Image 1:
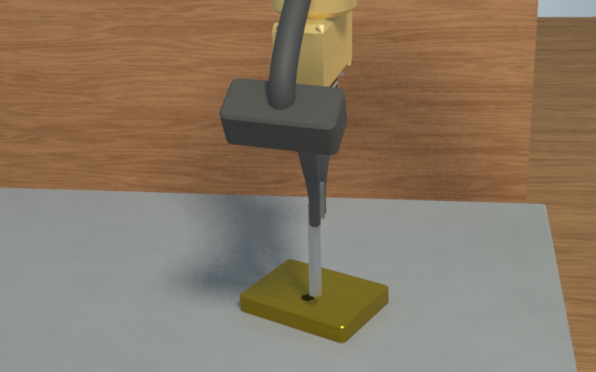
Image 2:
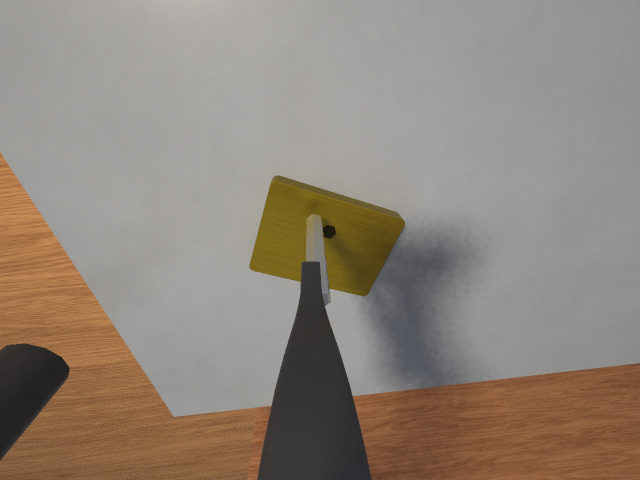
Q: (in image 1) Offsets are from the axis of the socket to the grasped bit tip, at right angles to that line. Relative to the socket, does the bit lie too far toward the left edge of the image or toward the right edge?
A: It lies too far toward the right edge.
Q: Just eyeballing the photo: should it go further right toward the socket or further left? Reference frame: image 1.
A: It should go further left.
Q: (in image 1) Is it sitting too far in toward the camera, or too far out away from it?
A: Too far in toward the camera
